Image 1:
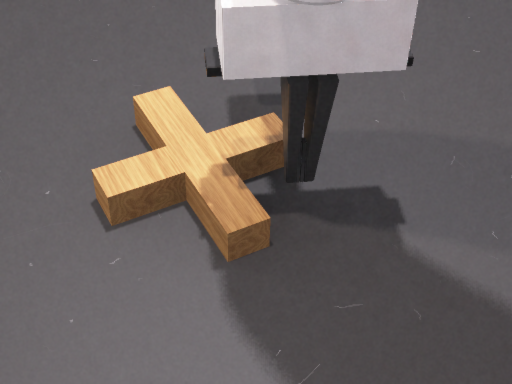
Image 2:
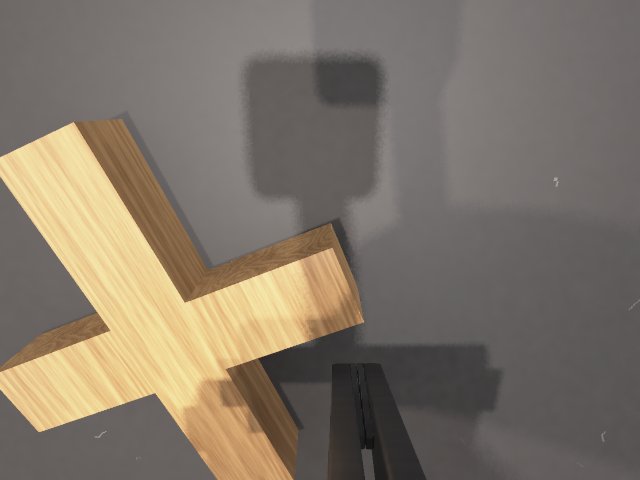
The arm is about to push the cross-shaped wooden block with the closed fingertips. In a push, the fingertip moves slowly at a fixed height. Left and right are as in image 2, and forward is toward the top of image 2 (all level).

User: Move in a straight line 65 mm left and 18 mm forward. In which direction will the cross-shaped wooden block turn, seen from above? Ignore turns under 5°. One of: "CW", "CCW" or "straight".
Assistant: straight

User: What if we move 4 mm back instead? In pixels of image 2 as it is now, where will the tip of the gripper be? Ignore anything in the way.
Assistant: (355, 377)

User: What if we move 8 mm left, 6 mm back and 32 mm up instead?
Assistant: (334, 468)
